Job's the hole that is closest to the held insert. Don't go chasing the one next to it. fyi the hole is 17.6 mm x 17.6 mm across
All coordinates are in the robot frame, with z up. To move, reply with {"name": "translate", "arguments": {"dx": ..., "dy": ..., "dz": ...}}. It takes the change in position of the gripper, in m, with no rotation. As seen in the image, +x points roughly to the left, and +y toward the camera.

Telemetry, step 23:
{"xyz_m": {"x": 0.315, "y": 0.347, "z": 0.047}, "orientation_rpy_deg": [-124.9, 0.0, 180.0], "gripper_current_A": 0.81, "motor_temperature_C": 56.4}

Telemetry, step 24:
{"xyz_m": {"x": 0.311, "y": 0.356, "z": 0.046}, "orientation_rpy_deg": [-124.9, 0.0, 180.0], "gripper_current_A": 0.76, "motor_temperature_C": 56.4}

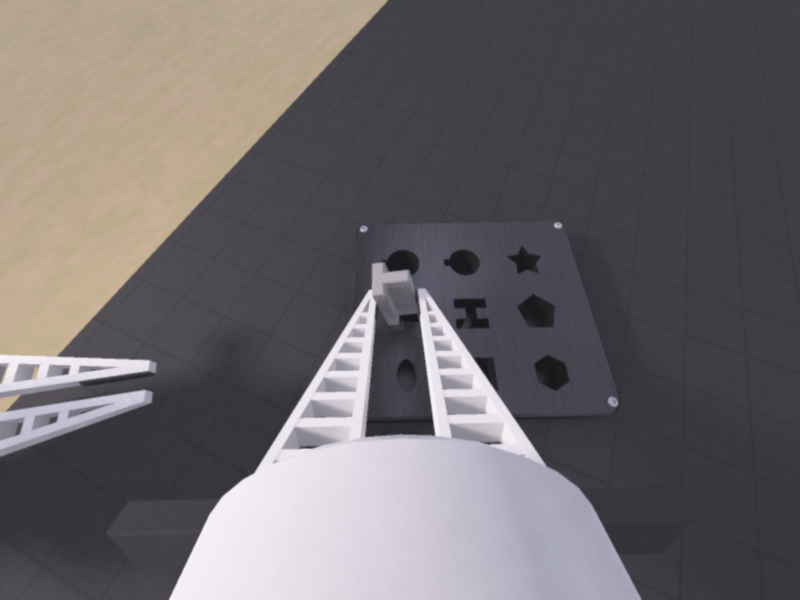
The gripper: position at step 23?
{"x": 0.315, "y": 0.347, "z": 0.047}

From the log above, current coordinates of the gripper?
{"x": 0.311, "y": 0.356, "z": 0.046}

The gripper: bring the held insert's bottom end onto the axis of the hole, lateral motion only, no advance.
{"name": "translate", "arguments": {"dx": 0.000, "dy": -0.001, "dz": 0.000}}
